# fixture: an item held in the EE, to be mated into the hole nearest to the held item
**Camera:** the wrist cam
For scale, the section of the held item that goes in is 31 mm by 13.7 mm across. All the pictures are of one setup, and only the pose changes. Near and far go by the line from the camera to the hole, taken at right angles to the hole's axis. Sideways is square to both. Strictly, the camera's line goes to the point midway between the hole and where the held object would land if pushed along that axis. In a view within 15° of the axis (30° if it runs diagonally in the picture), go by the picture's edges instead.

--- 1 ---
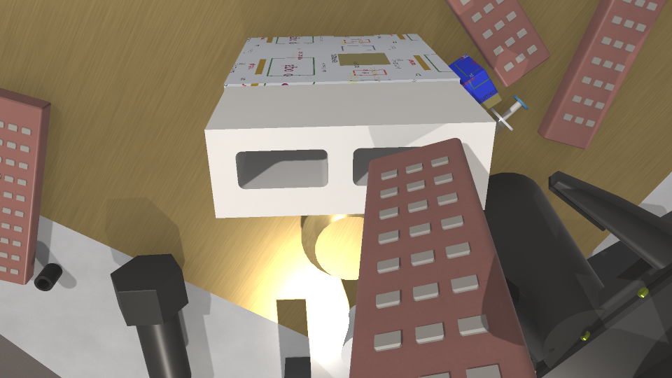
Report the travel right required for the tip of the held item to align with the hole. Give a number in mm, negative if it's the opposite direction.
-6

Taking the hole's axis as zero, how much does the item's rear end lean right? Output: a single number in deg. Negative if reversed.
-7

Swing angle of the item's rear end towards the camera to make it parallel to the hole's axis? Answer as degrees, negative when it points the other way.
-3

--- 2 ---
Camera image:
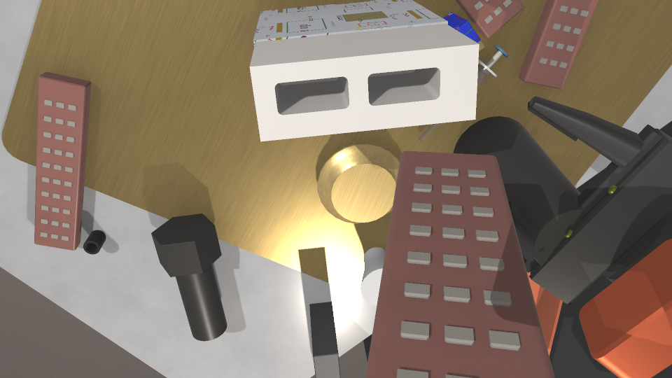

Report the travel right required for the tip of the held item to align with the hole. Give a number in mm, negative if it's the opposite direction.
-1

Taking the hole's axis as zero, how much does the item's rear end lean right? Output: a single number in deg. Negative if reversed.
-15

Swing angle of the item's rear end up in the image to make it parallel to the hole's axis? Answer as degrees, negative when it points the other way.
-1

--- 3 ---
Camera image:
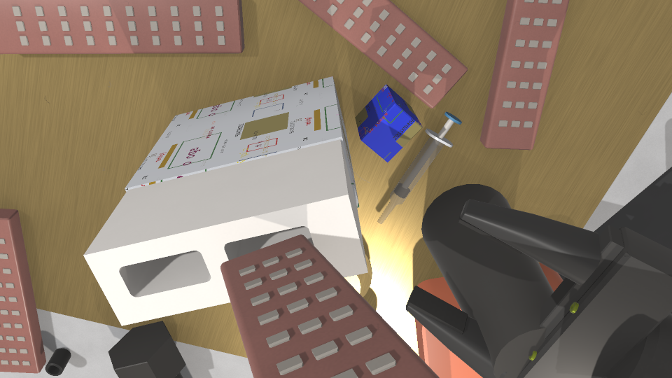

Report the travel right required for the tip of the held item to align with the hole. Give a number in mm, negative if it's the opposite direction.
0

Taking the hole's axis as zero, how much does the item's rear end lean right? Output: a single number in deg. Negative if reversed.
+13

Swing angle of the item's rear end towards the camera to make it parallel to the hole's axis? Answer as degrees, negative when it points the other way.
-18
